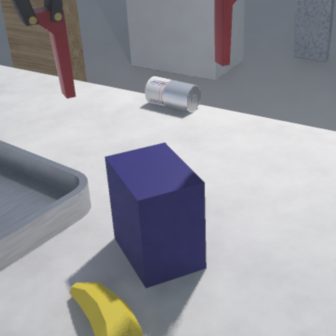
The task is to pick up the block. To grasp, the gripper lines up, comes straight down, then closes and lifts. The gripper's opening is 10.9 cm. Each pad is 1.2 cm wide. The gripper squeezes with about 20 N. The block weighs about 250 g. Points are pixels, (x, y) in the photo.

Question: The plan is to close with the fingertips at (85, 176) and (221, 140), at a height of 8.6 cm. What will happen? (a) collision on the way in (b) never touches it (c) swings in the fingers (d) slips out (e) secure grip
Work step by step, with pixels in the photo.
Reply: Way in: clear.
Between the pads: nothing. They close 0.9 cm short of it.
Answer: b
